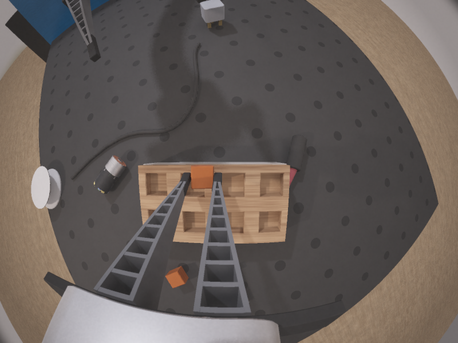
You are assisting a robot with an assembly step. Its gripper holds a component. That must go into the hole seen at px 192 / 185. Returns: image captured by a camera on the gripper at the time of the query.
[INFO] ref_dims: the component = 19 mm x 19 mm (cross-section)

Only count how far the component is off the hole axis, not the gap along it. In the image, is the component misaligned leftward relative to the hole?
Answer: No
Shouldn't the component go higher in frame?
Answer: No
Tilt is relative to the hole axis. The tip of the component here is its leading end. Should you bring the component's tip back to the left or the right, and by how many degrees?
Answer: The right, 11.1°
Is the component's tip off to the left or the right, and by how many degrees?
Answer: The left, 11.1°
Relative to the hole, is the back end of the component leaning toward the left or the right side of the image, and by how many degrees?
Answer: Toward the right side, 11.1 degrees
